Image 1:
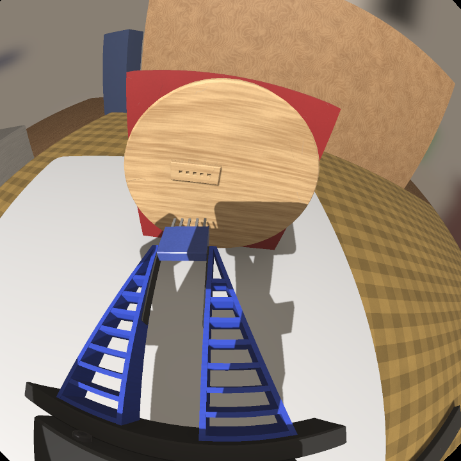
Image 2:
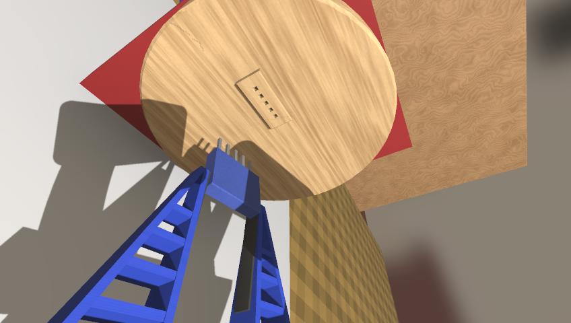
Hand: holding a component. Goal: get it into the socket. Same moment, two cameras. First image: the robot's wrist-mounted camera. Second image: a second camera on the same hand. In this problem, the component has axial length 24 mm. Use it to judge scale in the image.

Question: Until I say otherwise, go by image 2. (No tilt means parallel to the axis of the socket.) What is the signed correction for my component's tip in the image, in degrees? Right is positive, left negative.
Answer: 6°
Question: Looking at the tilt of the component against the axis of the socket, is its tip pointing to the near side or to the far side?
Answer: Far side
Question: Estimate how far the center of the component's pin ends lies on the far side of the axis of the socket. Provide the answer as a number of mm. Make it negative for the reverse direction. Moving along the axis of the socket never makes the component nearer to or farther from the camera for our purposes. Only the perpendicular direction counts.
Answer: +8.9
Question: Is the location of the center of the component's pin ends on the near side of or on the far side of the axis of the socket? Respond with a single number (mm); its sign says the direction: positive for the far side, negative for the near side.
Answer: +8.9
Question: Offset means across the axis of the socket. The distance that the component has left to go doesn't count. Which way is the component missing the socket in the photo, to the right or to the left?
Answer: It's missing it to the left.
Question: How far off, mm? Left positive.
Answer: 8.1 mm
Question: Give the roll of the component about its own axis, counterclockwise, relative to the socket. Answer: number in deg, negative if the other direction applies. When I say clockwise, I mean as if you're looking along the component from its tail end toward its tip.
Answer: +9
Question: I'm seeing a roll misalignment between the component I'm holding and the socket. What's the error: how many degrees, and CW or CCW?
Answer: 9° CCW
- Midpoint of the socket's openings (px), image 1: [194, 173]
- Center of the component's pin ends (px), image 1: [189, 219]
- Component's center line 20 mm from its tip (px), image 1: [183, 250]
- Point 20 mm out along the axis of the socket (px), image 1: [188, 198]
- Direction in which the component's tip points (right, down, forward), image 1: [-0.01, -0.61, 0.79]
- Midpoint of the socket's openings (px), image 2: [265, 103]
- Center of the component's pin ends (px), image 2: [235, 150]
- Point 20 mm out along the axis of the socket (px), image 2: [262, 136]
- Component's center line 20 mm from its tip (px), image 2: [233, 193]
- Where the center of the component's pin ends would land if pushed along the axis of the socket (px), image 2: [242, 117]
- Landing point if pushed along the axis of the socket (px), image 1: [195, 193]
